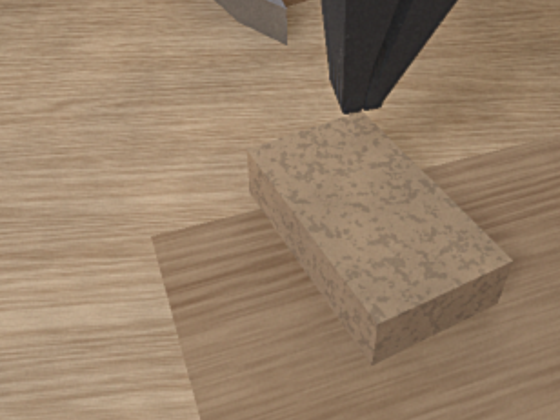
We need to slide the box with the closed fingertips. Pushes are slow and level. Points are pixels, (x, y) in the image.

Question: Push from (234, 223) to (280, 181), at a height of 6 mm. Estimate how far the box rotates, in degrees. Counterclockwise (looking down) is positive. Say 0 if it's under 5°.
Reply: -22
